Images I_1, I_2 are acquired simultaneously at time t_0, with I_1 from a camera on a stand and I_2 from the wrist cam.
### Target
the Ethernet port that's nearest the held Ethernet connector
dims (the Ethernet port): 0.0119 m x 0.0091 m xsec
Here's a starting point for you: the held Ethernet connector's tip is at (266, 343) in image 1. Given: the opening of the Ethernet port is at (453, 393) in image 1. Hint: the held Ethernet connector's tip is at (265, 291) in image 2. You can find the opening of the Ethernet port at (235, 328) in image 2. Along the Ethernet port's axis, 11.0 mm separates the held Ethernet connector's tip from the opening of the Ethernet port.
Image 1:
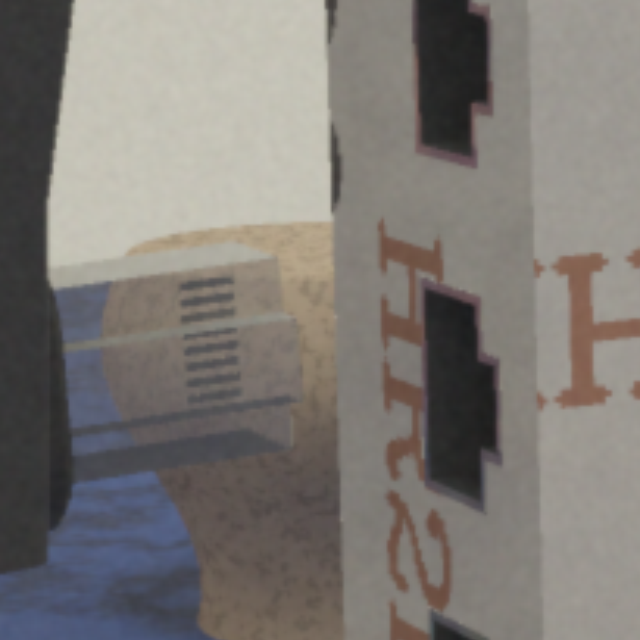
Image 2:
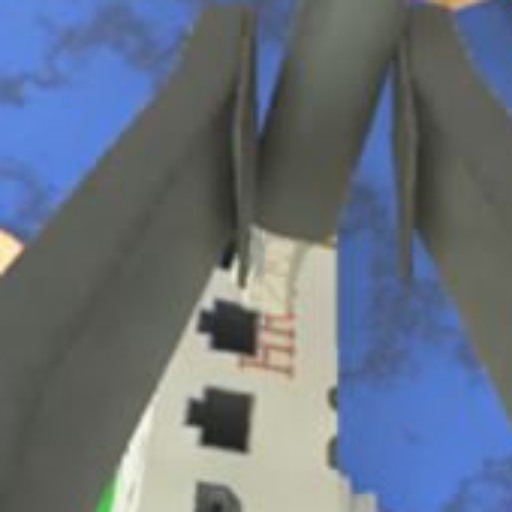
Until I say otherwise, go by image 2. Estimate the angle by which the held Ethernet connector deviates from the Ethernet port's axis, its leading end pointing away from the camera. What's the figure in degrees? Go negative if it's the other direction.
-2.6
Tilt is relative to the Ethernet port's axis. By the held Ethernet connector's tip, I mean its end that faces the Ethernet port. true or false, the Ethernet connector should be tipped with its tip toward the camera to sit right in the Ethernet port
false
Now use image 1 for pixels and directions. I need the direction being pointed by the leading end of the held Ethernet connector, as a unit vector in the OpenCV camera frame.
[0.96, -0.12, 0.26]
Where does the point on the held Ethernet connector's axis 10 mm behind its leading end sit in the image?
(109, 367)
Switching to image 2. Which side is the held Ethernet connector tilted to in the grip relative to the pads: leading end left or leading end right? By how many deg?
Left, 15.4°
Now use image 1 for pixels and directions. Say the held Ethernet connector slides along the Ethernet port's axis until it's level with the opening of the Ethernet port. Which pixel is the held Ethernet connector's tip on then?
(433, 326)
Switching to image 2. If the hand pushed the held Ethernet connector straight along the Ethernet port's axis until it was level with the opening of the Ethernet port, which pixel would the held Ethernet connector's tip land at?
(248, 346)
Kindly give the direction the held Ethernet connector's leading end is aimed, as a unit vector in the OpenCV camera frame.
[-0.28, 0.88, 0.39]
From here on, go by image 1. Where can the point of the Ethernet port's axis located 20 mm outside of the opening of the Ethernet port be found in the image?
(143, 428)
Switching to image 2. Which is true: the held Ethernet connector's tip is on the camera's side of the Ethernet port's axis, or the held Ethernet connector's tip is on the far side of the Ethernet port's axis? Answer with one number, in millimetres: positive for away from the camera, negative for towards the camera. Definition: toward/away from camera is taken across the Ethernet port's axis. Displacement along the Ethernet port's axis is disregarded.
-3.4
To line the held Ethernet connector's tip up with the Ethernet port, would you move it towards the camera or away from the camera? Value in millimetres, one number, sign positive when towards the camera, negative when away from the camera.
-3.4
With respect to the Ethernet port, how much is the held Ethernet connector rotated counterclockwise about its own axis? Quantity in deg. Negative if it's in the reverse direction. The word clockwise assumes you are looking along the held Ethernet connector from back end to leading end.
0.0
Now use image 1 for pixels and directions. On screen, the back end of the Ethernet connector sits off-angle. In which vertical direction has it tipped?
Down
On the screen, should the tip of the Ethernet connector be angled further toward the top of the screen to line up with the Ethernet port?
No
